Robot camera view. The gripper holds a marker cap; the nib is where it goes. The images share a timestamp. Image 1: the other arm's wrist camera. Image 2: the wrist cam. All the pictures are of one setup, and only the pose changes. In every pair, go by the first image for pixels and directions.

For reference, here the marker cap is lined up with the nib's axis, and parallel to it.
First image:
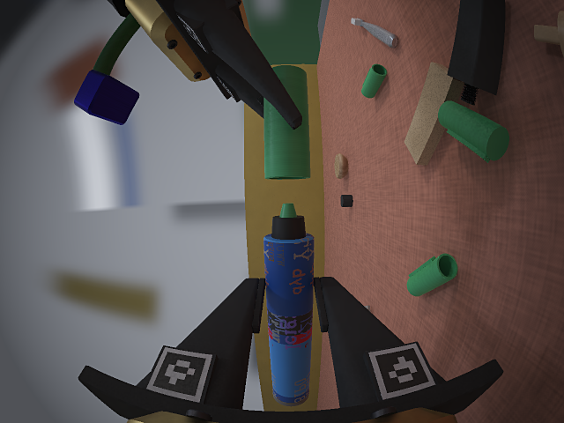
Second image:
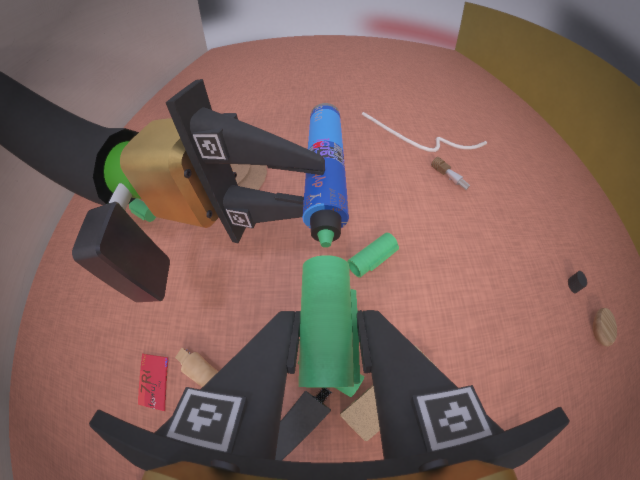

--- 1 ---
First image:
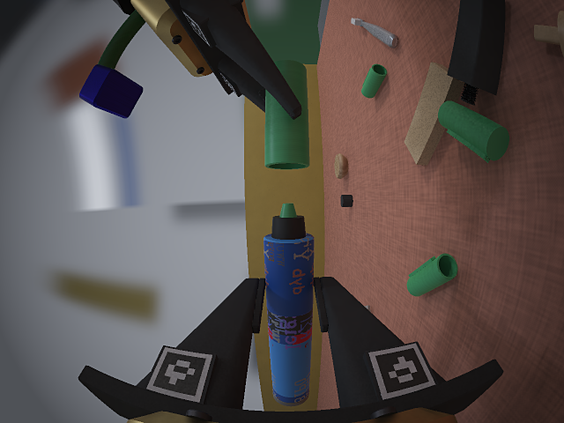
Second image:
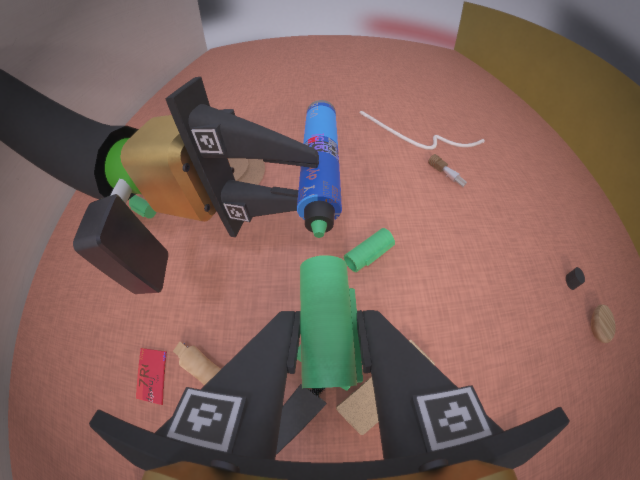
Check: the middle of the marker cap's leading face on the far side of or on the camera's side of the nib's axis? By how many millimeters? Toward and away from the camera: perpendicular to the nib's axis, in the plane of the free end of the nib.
Far side, 2.0 mm

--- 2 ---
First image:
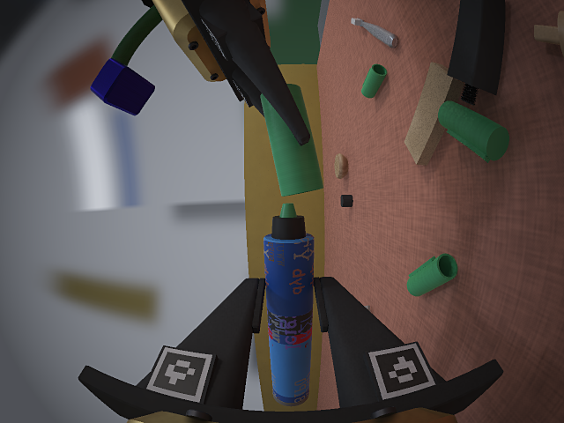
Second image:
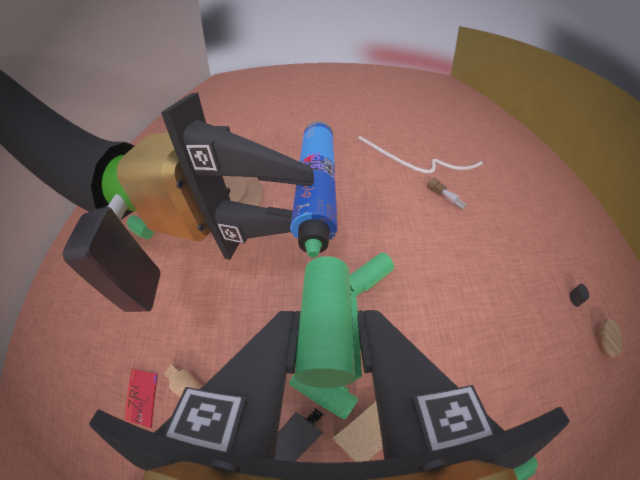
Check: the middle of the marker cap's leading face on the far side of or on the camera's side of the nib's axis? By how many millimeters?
Far side, 6.1 mm

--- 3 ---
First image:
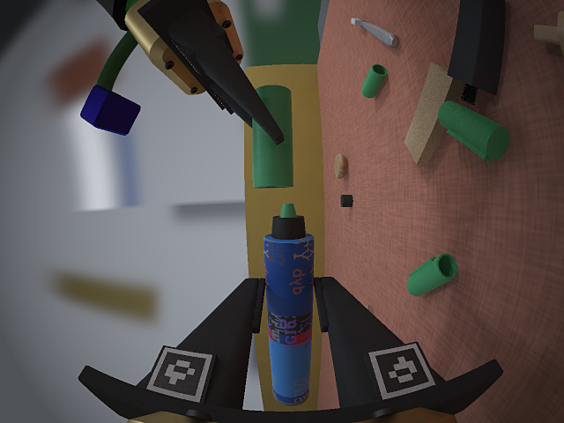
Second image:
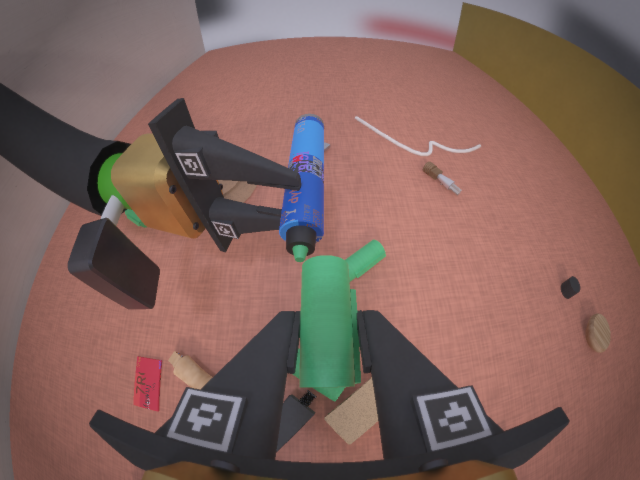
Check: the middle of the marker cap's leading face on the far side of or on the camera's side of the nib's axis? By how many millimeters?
Far side, 11.8 mm

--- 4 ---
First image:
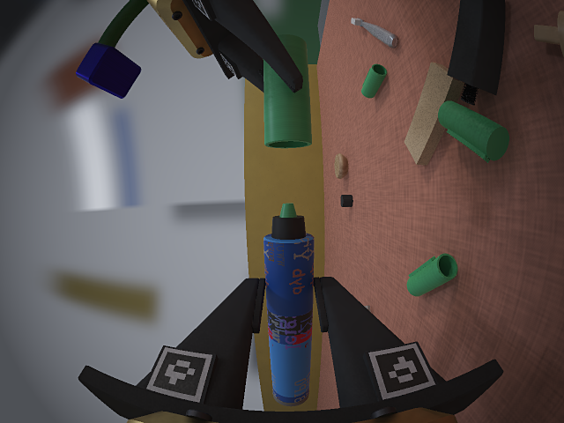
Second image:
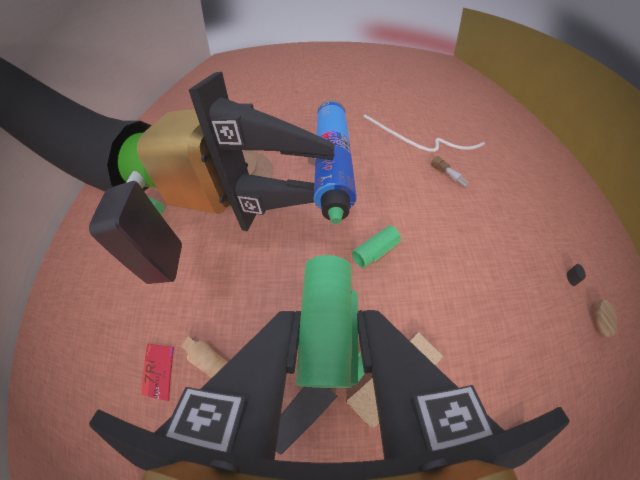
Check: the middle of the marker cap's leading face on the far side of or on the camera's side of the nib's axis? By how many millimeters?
Camera's side, 3.8 mm

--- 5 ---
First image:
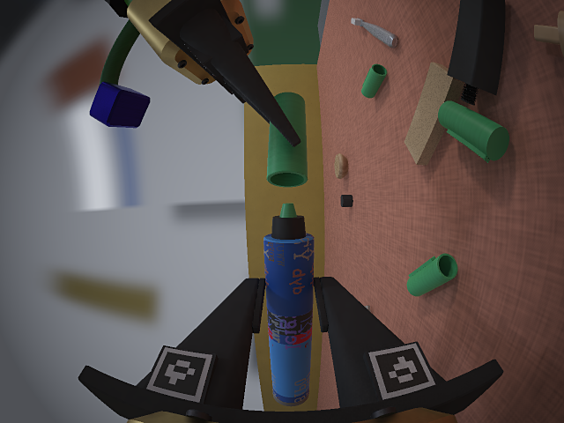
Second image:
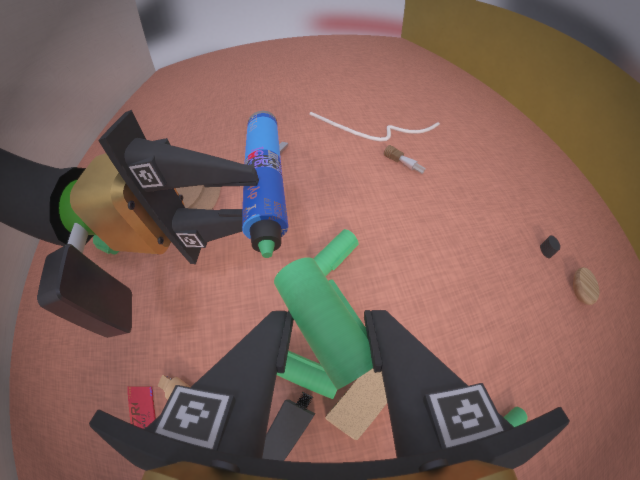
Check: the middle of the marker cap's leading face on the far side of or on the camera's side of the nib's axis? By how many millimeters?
Far side, 10.8 mm
